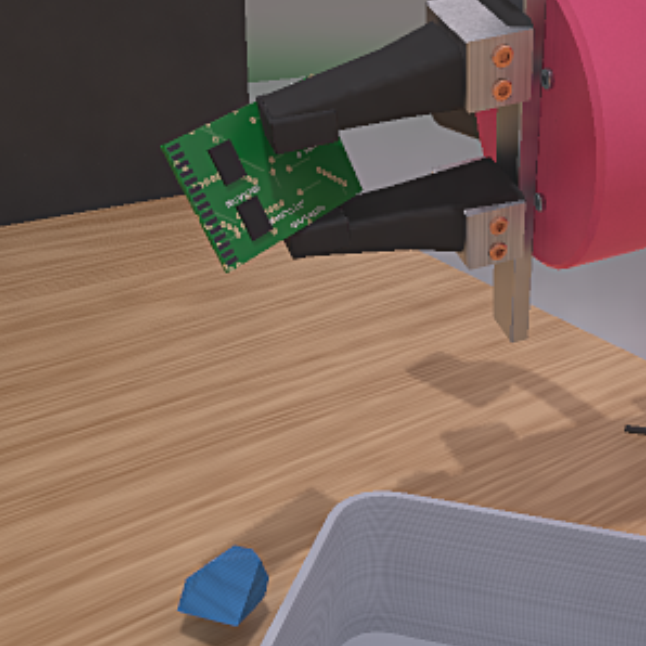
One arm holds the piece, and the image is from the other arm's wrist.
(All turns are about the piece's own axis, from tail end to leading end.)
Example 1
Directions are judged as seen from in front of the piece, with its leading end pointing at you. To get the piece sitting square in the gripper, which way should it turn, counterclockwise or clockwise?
Clockwise

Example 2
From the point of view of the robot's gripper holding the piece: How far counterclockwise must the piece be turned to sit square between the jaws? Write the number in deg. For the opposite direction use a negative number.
29

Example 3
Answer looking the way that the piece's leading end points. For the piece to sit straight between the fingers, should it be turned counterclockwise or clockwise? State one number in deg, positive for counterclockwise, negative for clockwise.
29

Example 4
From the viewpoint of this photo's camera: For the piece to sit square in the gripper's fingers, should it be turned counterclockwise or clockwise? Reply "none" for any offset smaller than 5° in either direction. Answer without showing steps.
Clockwise
